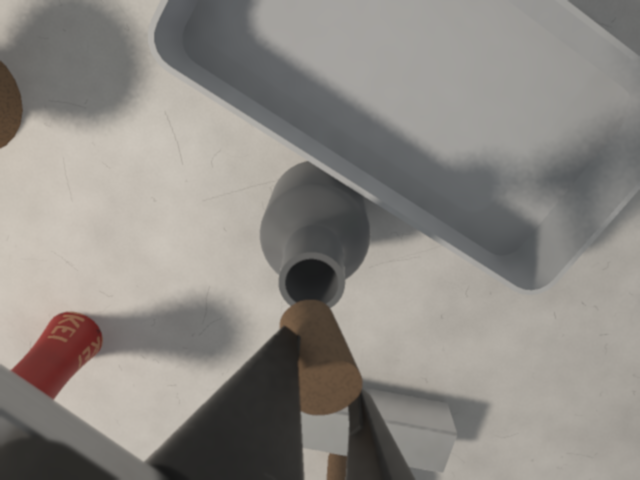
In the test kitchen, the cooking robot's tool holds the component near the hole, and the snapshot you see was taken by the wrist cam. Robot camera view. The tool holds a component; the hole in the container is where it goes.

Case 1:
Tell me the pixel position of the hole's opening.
(311, 283)
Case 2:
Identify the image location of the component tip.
(306, 322)
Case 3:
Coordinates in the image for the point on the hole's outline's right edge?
(338, 285)
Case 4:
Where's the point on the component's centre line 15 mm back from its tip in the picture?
(316, 353)
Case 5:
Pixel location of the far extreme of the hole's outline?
(309, 307)
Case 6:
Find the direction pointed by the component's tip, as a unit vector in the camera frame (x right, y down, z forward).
[-0.21, -0.49, 0.85]
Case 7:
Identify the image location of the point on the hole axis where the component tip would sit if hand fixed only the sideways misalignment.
(309, 317)
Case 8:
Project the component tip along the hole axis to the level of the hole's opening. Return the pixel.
(309, 287)
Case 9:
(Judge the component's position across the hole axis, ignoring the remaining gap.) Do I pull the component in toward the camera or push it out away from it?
Pull it in toward the camera, 2 mm.
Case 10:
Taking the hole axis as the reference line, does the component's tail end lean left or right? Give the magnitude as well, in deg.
13 deg right
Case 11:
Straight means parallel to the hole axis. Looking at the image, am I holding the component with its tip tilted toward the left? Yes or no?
Yes
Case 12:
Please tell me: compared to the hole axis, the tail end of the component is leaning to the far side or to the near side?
Far side
